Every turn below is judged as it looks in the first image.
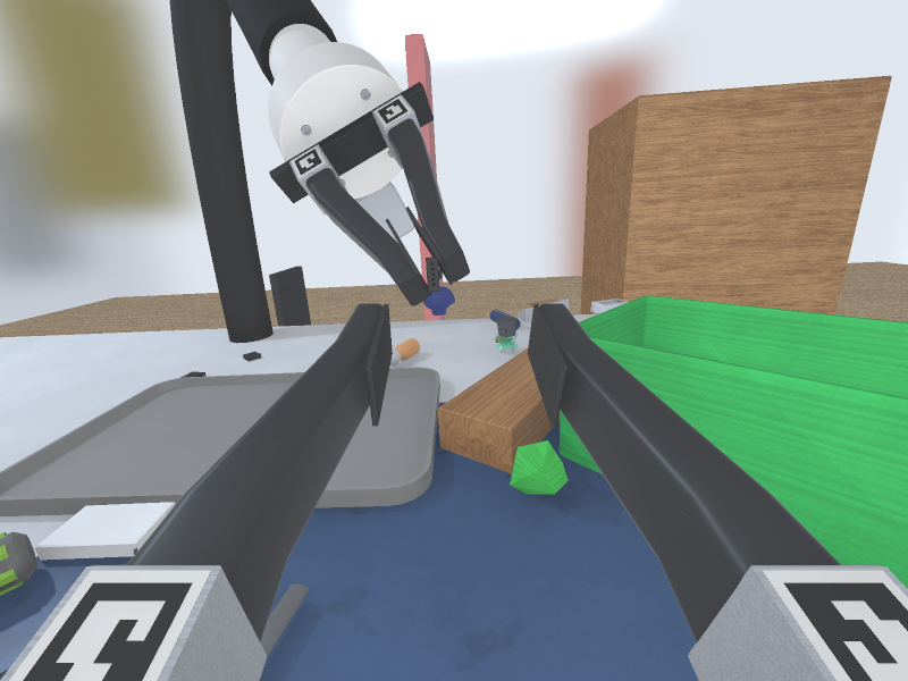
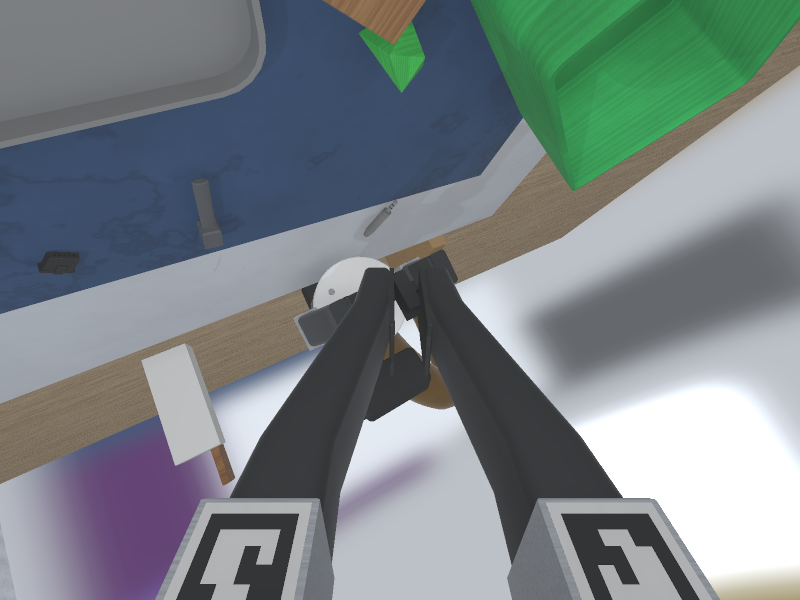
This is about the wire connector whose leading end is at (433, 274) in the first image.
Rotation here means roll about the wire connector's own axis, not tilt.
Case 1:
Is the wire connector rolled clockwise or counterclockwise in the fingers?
Clockwise

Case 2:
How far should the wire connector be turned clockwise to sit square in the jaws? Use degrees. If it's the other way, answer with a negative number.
-26
